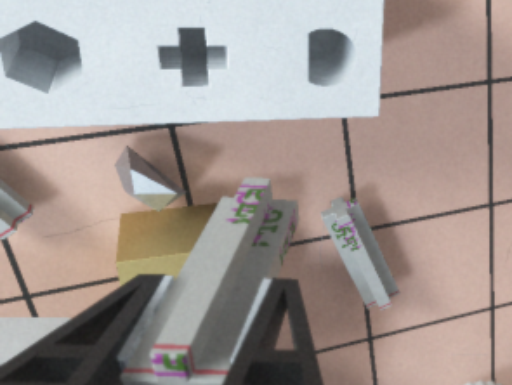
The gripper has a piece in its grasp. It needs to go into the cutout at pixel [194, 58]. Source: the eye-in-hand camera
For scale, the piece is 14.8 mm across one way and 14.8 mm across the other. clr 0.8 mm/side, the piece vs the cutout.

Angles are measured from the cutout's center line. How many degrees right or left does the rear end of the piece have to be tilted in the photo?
19.4° right.
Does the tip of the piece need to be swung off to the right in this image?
No.
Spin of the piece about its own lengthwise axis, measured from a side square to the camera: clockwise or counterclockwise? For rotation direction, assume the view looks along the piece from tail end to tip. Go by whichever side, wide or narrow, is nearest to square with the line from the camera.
Counterclockwise
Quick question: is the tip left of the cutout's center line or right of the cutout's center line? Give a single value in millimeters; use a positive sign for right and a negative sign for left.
10.0
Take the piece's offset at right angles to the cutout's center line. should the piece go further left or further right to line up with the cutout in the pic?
further left
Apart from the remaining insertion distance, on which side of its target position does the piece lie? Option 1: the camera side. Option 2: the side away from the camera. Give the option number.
2
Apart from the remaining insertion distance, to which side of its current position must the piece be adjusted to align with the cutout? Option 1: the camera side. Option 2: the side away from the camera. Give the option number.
1
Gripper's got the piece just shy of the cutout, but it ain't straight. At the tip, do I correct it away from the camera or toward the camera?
Away
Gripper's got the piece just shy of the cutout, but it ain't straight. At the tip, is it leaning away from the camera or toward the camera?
Toward
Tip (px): (261,207)
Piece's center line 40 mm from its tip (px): (197,344)
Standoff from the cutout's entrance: 68.8 mm
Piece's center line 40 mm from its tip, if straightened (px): (285,329)
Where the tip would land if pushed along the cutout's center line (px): (238,84)
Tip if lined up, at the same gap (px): (203,178)
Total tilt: 19.5°
